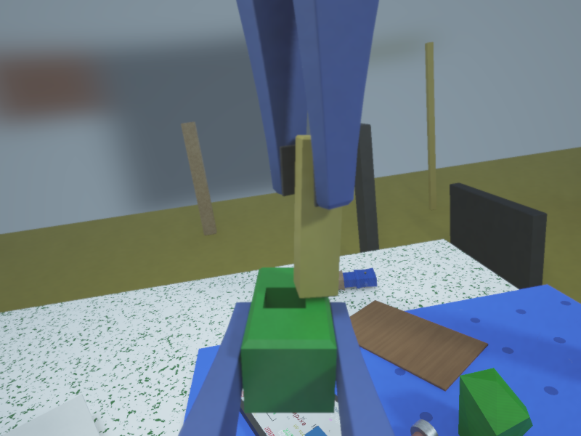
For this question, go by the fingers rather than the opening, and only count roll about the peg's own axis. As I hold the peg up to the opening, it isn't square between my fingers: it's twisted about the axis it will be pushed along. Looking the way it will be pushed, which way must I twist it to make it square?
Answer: Counterclockwise
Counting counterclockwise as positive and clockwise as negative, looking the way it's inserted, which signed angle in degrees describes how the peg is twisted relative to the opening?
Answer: 9°
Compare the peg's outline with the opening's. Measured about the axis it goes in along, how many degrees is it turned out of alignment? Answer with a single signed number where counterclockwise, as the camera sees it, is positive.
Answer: +9 degrees
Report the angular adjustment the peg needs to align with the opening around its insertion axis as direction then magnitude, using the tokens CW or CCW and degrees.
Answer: CW 9
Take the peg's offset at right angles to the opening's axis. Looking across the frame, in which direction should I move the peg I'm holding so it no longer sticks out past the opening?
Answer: To the left.
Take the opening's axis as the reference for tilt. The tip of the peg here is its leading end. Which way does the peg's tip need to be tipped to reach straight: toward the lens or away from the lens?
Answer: Away from the lens, by 3°.
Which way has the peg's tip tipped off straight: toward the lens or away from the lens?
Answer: Toward the lens, by 3°.
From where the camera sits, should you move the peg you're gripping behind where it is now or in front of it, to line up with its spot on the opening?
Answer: In front
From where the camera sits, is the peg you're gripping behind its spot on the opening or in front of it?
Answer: Behind
